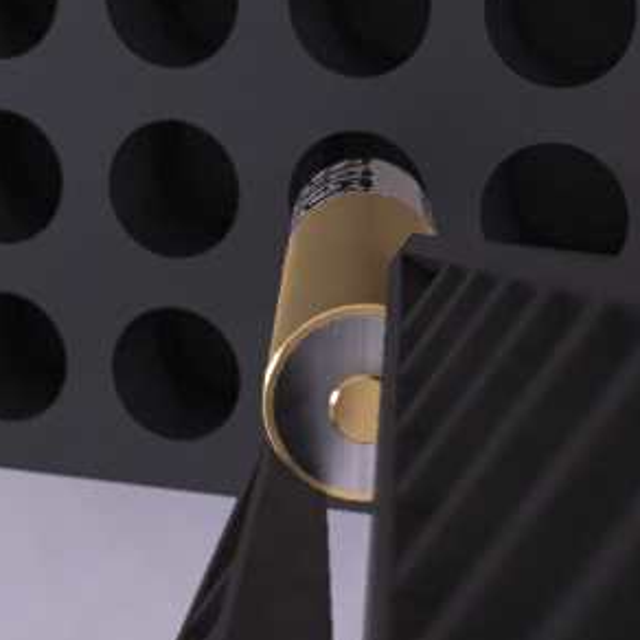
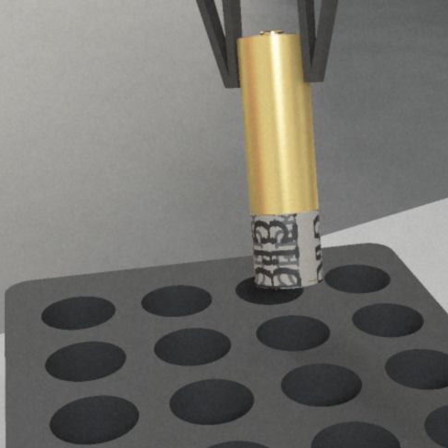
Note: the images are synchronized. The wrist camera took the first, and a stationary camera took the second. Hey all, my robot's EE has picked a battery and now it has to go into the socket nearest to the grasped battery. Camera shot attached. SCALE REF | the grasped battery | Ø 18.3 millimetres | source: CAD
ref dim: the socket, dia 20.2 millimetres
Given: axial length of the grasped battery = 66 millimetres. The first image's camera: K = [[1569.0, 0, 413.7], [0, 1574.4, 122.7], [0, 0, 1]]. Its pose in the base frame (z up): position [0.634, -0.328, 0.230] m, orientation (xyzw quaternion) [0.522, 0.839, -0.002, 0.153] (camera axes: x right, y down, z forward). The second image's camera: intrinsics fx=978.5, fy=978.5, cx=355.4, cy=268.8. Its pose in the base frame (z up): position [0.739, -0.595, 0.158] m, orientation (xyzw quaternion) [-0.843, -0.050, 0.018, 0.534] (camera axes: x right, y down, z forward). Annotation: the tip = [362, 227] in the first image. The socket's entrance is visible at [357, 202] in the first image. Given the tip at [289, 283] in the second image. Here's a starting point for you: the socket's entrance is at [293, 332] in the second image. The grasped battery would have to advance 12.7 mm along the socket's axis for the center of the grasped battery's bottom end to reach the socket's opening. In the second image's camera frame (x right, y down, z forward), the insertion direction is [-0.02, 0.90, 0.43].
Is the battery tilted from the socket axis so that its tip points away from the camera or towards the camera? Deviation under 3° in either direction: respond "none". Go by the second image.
towards

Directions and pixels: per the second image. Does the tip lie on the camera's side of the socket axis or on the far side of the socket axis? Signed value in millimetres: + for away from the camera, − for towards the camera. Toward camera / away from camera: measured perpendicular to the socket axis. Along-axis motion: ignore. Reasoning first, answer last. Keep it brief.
The second image: tip at [289, 283], socket at [293, 332]
The first image: tip at [362, 227], socket at [357, 202]
Let g be the gap along the axis, d the offset away from the second image's camera, and s the offset to the right in the second image
s ≈ -0.9 mm
In the second image it looks 13.3 mm out along the axis: 0.87 g + 0.49 d = 13.3
In the first image it looks 3.0 mm across the axis (down is positive): 0.79 d + 0.62 s = 3.0
Solving: g = 12.8 mm, d = 4.5 mm
Final answer: 4.5

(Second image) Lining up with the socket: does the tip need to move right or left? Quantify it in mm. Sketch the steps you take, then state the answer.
Tip at [289, 283], socket at [293, 332]
Gap along the axis ≈ 12.7 mm
Pushed straight in, it lands at [289, 324]
Its miss has a component of 3.4 px left
Scale that way ≈ 3.67 px/mm
Offset = 3.4 / 3.67 = 0.9 mm
Final answer: 0.9 mm right

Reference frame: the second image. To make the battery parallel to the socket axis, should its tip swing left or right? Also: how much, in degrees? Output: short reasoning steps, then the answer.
Tip at [289, 283]
50 mm back along its center line: [276, 95]
If it were straight, that would be at [288, 102]
The difference has a component of 12.6 px left
At about 3.93 px/mm, that's 12.6 / 3.93 = 3.2 mm
Its back end leans asin(3.2 / 50) = 4° that way, so its tip points right
Final answer: 4° left
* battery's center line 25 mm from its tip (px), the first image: [363, 280]
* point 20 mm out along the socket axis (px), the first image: [310, 235]
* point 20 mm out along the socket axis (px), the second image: [292, 265]
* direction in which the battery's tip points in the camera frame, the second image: [0.06, 0.99, 0.15]
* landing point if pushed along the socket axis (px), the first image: [389, 206]
